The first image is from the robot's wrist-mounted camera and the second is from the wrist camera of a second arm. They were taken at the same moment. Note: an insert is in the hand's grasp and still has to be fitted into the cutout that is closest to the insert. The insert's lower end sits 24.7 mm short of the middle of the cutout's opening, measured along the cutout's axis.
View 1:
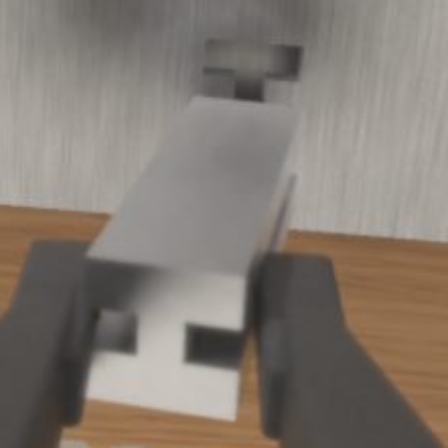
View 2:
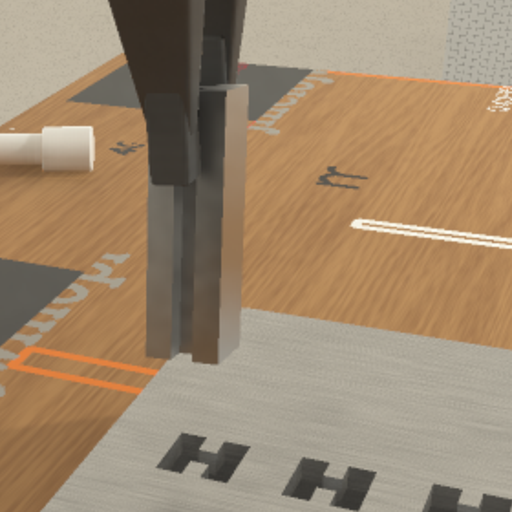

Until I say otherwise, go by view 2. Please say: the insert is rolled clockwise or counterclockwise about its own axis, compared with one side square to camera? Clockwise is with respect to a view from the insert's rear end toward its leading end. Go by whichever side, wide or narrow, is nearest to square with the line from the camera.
Clockwise
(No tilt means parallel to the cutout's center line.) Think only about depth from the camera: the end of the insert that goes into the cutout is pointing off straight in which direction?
Toward the camera
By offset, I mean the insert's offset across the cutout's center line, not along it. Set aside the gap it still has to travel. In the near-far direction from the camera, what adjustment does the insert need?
Move it nearer the camera.
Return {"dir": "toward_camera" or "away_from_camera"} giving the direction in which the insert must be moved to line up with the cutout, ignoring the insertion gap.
{"dir": "toward_camera"}
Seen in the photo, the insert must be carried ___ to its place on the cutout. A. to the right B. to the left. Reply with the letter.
A
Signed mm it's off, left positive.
2.7 mm
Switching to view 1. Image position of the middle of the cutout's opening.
(250, 90)
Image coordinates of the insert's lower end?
(244, 153)
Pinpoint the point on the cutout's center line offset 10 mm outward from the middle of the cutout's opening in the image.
(252, 105)
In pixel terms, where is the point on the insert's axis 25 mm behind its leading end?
(214, 220)
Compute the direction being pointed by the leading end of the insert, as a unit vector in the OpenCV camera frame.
[0.20, -0.30, 0.93]
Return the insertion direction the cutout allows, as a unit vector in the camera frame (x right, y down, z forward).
[0.01, -0.26, 0.96]
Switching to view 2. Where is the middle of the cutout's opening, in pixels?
(203, 457)
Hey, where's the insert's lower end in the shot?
(193, 351)
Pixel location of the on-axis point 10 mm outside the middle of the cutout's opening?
(204, 417)
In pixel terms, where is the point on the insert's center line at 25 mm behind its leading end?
(196, 234)
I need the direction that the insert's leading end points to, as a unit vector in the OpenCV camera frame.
[0.01, 0.95, 0.30]
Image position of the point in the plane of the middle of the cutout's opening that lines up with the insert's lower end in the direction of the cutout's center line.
(191, 450)
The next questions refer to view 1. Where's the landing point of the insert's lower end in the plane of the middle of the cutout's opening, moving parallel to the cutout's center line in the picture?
(239, 108)
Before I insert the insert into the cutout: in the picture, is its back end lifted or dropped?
Dropped
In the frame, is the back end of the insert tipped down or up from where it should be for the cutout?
down
